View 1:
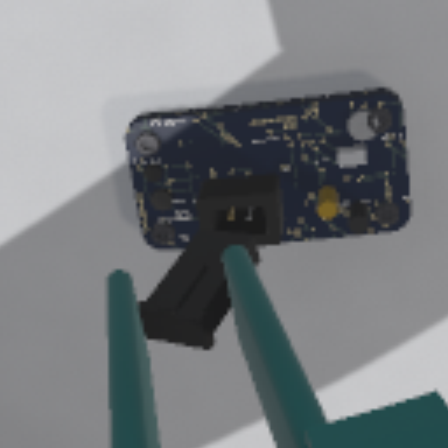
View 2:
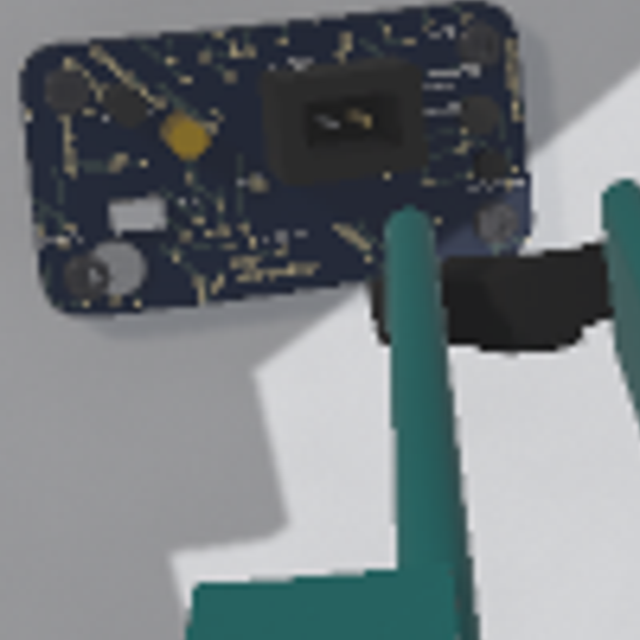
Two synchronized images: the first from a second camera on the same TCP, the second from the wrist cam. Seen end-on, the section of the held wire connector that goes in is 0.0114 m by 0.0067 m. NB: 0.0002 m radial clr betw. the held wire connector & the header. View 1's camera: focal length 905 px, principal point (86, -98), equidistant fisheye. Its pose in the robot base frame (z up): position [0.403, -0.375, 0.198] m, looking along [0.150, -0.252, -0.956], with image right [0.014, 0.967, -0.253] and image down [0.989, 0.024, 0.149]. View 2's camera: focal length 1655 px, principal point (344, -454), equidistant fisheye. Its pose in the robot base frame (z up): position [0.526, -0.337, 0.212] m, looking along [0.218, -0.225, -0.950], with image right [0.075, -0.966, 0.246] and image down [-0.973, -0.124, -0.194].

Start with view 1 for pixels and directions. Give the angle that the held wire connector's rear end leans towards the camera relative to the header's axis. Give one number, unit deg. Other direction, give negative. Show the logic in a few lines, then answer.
Leading end at (229, 244)
20 mm back along its center line: (178, 319)
If it were straight, that would be at (215, 304)
The difference has a component of 27.4 px further from the camera
At about 4.9 px/mm, that's 27.4 / 4.9 = 5.6 mm
Its rear end leans asin(5.6 / 20) = 16° that way, so its leading end points nearer to the camera
=> -16

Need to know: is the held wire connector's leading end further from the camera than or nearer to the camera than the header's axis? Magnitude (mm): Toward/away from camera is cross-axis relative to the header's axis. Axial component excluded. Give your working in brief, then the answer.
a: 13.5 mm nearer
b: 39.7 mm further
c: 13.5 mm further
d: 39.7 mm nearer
View 1: leading end at (229, 244), header at (239, 222)
View 2: leading end at (416, 300), header at (353, 125)
Let g be the gap along the axis, d the offset away from view 1's camera, and s the offset to the right in view 1
s ≈ -0.8 mm
In view 1 it looks 4.3 mm out along the axis: 0.49 g + 0.87 d = 4.3
In view 2 it looks 12.6 mm across the axis (down is positive): -0.95 d + 0.31 s = 12.6
Solving: g = 32.8 mm, d = -13.5 mm
=> a

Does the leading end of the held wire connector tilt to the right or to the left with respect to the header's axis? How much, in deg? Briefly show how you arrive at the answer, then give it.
Leading end at (229, 244)
20 mm back along its center line: (178, 319)
If it were straight, that would be at (215, 304)
The difference has a component of 33.5 px to the left
At about 6.11 px/mm, that's 33.5 / 6.11 = 5.5 mm
Its rear end leans asin(5.5 / 20) = 16° that way, so its leading end points to the right
=> Right, 16°

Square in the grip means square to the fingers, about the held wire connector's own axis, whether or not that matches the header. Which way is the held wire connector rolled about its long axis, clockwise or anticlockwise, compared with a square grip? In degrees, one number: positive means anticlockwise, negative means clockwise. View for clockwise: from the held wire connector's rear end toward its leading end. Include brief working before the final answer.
Across its leading end, its midline runs from (202, 241) to (258, 247)
Square in the fingers, that would run from (201, 238) to (258, 250)
So it's rolled about 7° anticlockwise
=> 7
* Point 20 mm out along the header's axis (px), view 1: (228, 269)
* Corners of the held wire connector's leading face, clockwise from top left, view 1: (198, 227), (254, 233), (262, 261), (206, 254)
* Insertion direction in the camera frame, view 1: [0.25, -0.15, 0.96]
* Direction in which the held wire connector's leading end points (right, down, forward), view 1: [0.53, -0.37, 0.77]
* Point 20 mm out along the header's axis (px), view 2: (400, 151)
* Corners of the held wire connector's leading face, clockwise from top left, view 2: (363, 282), (453, 255), (467, 317), (377, 346)
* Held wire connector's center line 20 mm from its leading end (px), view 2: (544, 296)
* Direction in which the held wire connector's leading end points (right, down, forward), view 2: [-0.54, 0.37, 0.75]
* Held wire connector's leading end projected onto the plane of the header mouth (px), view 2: (335, 234)
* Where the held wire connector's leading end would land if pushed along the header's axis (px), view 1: (247, 167)
